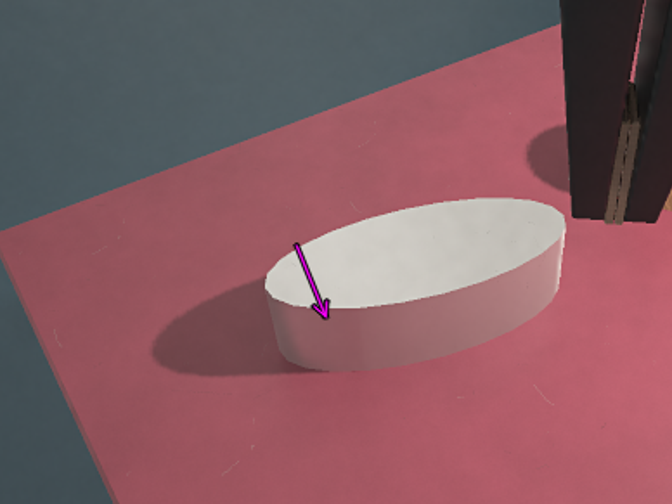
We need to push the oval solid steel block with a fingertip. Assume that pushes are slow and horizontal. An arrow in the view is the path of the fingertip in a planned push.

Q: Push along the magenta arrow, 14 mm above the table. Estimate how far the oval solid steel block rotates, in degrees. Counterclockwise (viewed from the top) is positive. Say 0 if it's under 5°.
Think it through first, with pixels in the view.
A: The push goes from [296, 245] to [325, 316].
In the view, it goes mostly down.
The center of mass is at [423, 281]. Projected to the push's height, it's at [423, 293].
The push's line passes left of the center of mass.
Pushing down, left of the center of mass, turns it counterclockwise.
Answer: 25
